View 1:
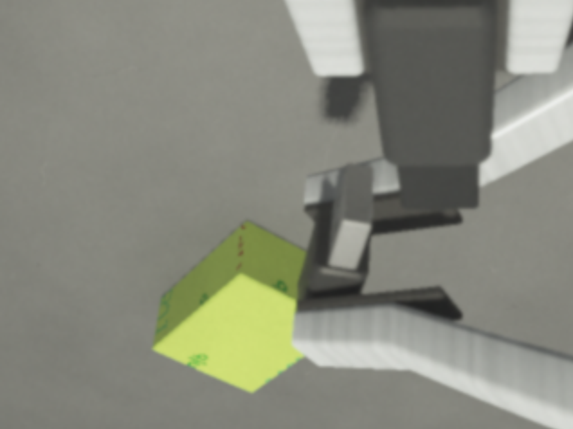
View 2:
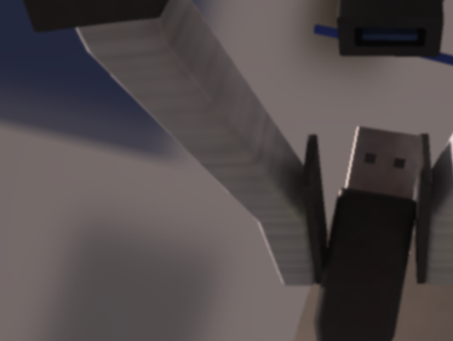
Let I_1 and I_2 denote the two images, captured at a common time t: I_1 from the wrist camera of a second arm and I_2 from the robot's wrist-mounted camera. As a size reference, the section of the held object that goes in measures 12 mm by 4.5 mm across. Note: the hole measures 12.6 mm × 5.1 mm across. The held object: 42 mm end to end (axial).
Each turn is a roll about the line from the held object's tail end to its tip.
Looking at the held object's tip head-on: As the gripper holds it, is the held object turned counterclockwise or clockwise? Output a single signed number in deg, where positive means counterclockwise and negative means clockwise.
-2
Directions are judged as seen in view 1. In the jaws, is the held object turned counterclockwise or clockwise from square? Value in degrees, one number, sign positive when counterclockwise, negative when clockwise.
-2
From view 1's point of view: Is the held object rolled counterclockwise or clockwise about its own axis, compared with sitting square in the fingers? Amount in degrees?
Clockwise, 2°
